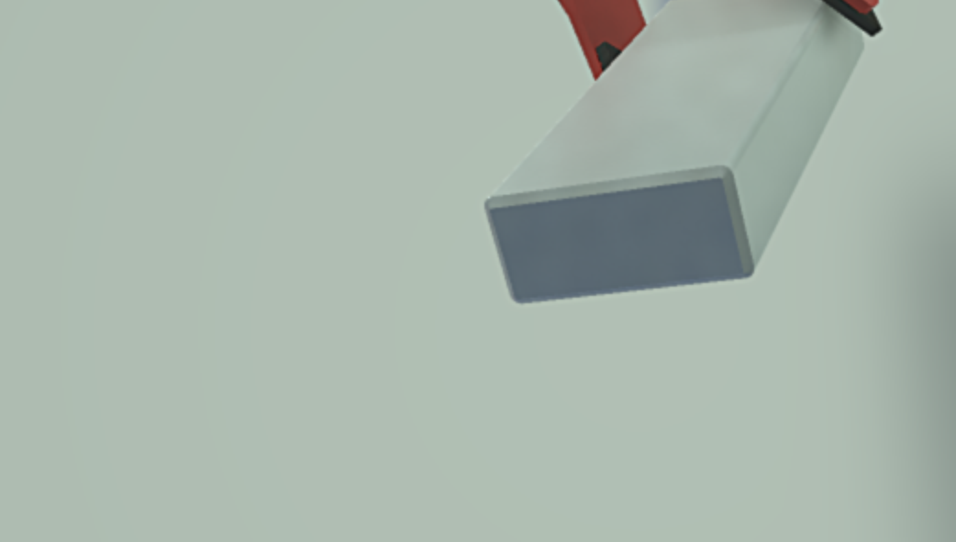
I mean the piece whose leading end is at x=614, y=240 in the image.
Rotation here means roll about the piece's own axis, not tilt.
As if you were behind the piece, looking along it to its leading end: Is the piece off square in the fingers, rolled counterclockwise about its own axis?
Yes

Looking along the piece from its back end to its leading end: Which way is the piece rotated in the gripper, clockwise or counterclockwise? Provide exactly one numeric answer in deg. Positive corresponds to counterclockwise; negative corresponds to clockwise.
27
